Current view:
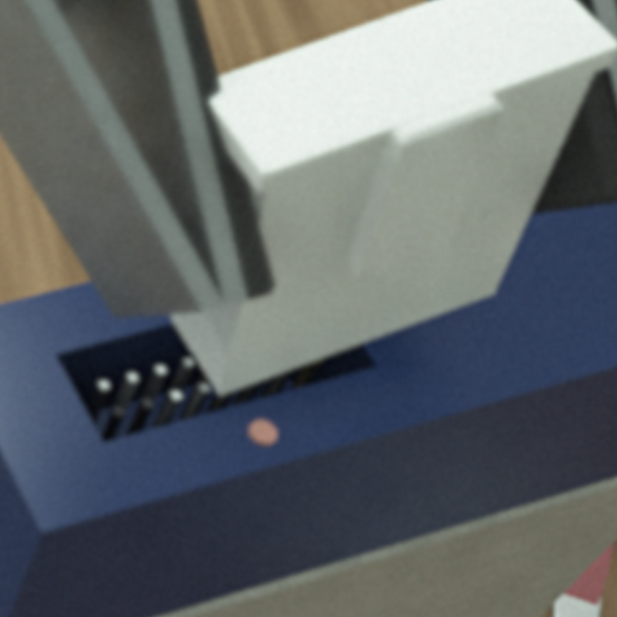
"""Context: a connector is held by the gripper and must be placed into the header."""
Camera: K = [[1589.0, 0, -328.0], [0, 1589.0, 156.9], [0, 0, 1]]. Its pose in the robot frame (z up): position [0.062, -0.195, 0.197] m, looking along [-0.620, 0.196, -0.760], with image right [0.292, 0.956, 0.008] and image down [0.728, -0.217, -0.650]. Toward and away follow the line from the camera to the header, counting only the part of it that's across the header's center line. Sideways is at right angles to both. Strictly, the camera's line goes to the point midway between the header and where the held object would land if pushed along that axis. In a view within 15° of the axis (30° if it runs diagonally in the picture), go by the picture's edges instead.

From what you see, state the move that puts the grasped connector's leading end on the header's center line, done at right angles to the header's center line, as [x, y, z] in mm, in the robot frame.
[-0.1, -8.8, 0.0]

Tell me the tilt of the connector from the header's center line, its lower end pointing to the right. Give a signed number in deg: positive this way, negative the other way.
6

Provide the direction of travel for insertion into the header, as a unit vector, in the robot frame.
[0.00, 0.00, -1.00]

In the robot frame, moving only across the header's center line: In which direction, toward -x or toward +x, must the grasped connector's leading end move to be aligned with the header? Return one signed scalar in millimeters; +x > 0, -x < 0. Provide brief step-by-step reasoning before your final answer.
Move to the right ≈ -5.6 mm, along [0.78, 0.63, 0.00]
Move away from the viewer ≈ -6.8 mm, along [-0.63, 0.78, 0.00]
x: -5.6 × 0.78 + -6.8 × -0.63 = -0.1 mm
So: -0.1

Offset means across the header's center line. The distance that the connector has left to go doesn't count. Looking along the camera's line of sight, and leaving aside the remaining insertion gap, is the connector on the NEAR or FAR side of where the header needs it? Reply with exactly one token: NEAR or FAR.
FAR

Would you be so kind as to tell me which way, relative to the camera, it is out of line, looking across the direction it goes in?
Away from the camera

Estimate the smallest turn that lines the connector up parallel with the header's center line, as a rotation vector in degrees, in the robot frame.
[-10, 1, 0]

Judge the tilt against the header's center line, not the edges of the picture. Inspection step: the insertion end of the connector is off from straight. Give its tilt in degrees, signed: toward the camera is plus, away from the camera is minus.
-7°

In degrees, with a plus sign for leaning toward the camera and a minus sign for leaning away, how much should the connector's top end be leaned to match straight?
-7°

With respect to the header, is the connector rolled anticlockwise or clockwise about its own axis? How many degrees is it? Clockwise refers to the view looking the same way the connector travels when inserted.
1° anticlockwise

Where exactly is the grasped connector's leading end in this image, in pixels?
(329, 308)

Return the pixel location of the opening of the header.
(216, 360)

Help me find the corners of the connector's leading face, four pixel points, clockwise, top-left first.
(170, 320), (434, 223), (493, 296), (219, 397)

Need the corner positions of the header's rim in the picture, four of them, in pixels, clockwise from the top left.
(55, 354), (320, 284), (377, 366), (103, 442)

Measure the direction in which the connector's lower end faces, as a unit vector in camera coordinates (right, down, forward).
[0.15, 0.61, 0.78]

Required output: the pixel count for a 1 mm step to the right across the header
13.5

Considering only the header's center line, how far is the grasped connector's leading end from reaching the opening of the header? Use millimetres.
3.6 mm

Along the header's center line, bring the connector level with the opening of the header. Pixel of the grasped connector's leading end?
(315, 334)
